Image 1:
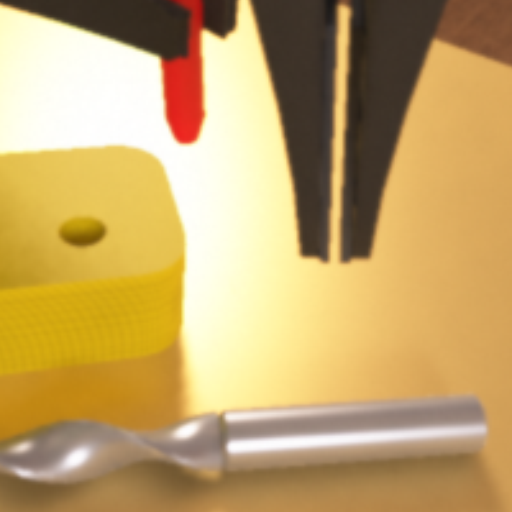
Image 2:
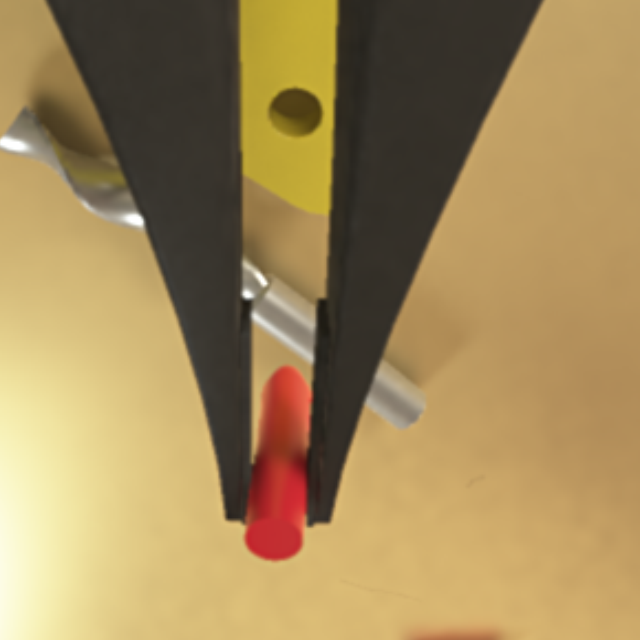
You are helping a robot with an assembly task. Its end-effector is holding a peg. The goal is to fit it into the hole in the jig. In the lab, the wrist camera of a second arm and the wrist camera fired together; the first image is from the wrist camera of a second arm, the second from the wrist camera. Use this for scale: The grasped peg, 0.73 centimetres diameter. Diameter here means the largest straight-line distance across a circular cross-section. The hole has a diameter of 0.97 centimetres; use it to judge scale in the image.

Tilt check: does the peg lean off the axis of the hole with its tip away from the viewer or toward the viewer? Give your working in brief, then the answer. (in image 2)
If it were straight, the peg would be seen about 37° from end-on
It's seen about 32° from end-on
Its back end leans 37 - 32 = 5° toward the viewer, so its tip points away from the viewer
Final answer: Away

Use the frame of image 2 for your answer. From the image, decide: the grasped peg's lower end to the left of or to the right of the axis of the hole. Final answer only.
Left

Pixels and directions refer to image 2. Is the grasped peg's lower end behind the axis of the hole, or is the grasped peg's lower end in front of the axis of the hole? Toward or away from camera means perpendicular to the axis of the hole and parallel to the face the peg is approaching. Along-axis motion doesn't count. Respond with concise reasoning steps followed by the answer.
Image 2: tip at [287, 377], hole at [295, 113]
Image 1: tip at [186, 138], hole at [82, 231]
Let g be the gap along the axis, d the offset away from image 2's camera, and s the offset to the right in image 2
s ≈ -3.0 mm
In image 2 it looks 40.6 mm out along the axis: 0.31 g + 0.95 d + 0.03 s = 40.6
In image 1 it looks 14.9 mm out along the axis: 0.77 g - 0.47 d + 0.43 s = 14.9
Solving: g = 39.3 mm, d = 30.0 mm
Final answer: Behind

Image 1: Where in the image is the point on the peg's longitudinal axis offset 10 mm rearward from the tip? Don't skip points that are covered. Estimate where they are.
[183, 87]

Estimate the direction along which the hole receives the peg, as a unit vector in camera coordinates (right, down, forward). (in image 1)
[-0.08, 0.77, 0.63]

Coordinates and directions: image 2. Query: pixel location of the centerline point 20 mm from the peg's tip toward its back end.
[280, 455]

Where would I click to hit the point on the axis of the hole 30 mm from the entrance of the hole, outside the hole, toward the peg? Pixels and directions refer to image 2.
[300, 175]

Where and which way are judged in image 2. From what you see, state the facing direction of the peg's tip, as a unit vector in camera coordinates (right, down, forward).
[0.12, -0.65, 0.75]

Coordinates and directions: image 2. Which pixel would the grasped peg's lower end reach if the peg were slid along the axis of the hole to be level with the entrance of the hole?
[285, 258]

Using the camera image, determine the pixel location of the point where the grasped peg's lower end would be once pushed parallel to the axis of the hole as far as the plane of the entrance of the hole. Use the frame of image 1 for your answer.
[179, 306]

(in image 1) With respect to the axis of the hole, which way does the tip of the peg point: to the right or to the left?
Right

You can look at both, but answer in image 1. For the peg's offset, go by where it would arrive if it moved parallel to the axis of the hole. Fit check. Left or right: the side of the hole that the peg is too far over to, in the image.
Right
